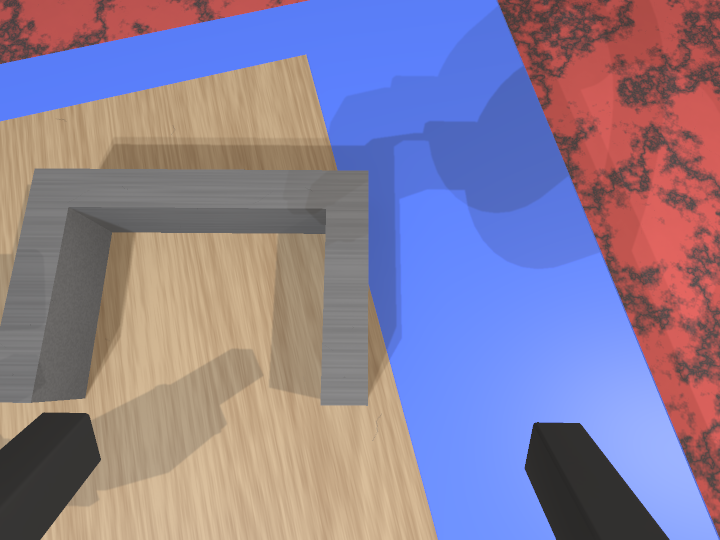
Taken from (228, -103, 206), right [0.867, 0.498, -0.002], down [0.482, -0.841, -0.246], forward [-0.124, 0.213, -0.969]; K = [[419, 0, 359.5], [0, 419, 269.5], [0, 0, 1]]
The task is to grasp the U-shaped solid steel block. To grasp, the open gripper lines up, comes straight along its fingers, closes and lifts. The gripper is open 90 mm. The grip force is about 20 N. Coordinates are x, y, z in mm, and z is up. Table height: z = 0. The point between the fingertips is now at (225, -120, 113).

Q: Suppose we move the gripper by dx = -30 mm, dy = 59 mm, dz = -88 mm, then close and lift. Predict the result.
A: It slips out of the fingers as they lift.
